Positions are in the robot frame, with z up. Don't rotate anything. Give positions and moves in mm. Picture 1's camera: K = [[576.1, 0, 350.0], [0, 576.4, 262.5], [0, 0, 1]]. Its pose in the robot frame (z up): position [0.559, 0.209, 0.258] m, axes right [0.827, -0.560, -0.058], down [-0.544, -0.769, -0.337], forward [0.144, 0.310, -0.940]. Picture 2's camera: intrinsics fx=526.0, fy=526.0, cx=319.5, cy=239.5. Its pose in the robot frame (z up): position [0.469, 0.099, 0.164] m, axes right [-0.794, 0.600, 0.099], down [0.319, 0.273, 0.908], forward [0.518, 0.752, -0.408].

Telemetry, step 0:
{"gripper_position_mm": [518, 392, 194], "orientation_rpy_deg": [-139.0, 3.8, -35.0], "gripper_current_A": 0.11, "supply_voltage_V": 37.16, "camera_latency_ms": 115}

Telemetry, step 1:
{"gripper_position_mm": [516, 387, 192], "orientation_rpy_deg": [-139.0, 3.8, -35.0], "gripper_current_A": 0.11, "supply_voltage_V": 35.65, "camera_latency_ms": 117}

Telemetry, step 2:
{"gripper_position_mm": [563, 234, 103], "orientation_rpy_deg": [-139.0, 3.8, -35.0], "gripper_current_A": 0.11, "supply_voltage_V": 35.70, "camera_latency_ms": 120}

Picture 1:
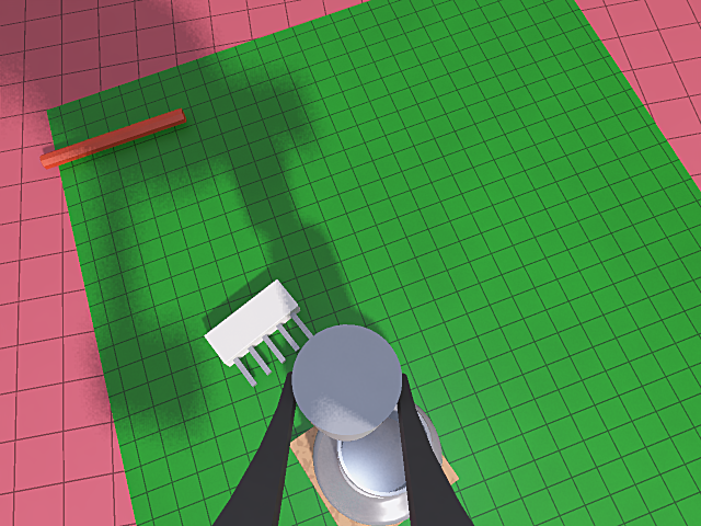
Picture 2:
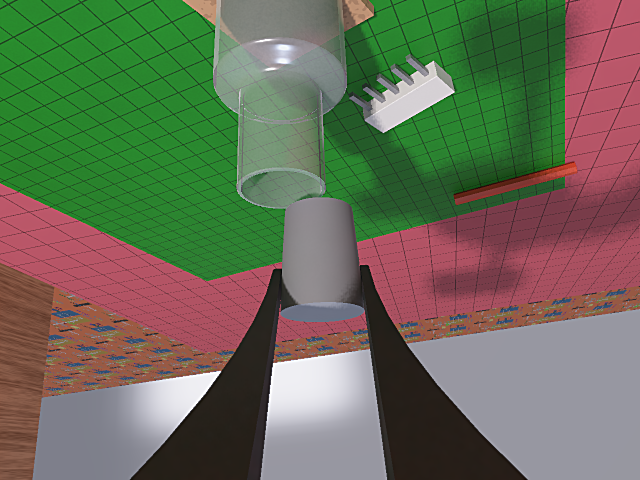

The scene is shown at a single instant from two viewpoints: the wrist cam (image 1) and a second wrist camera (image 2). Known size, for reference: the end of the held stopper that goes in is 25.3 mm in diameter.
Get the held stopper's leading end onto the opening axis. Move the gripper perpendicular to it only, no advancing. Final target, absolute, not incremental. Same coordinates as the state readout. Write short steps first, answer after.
Now at [563, 234, 103]
Move by [2, -17, 0]
x: 563 + 2 = 565
y: 234 - 17 = 217
z: 103 + 0 = 103
Answer: [565, 217, 103]

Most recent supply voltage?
35.70 V
